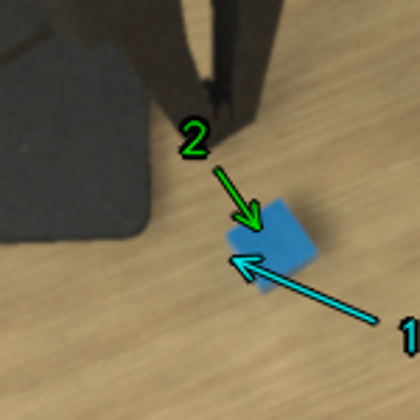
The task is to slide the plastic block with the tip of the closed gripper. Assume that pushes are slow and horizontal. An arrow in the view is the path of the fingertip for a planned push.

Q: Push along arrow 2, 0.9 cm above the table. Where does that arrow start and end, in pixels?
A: From [217, 170] to [257, 227]

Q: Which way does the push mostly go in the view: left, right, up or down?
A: down

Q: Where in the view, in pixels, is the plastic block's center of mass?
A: [271, 247]

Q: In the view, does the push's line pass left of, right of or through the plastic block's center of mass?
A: Through it

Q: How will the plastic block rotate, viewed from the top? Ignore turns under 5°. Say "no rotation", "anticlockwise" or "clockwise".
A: no rotation
